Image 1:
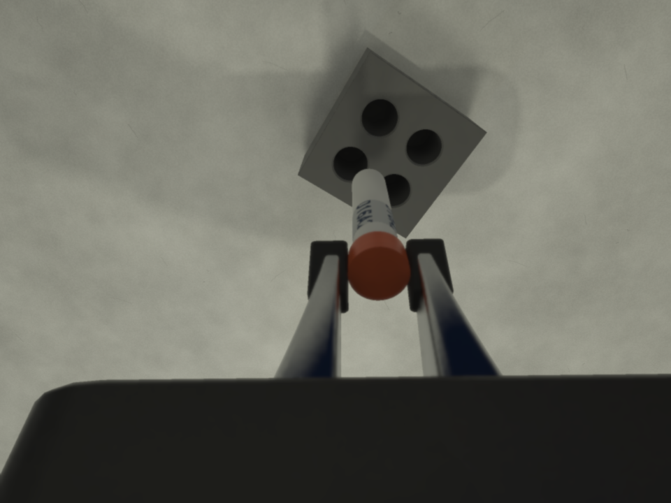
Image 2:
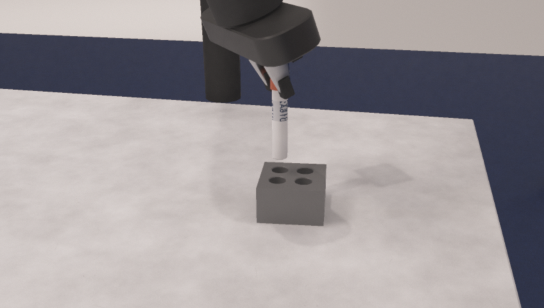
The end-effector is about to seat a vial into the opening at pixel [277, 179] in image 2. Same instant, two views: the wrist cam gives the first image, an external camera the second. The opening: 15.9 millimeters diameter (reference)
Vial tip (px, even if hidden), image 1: [368, 184]
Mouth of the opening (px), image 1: [393, 190]
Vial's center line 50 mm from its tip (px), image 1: [374, 233]
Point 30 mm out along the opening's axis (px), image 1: [400, 215]
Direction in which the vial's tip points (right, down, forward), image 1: [0.02, -0.47, 0.88]
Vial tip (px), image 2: [279, 157]
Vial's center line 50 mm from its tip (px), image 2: [279, 106]
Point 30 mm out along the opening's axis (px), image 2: [277, 149]
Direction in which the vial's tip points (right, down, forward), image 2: [0.00, 0.93, 0.37]
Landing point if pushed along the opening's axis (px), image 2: [279, 173]
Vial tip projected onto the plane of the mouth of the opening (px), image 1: [367, 172]
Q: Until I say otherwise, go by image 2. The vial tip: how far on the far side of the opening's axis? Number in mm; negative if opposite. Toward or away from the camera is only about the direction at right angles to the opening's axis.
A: +15.1
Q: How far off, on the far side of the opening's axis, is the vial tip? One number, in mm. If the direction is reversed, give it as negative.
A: +15.1
